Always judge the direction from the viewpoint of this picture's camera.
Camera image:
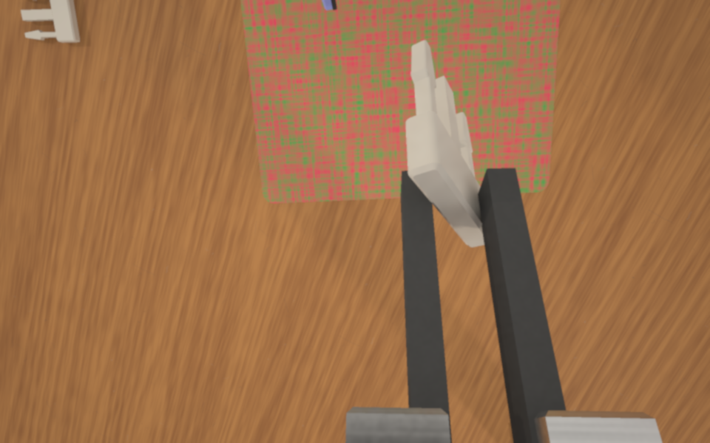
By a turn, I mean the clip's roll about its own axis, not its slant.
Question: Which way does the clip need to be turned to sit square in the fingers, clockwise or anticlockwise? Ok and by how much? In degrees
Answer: clockwise, 27 deg

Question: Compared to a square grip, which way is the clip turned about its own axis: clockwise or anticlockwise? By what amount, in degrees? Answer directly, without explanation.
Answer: anticlockwise, 27 deg
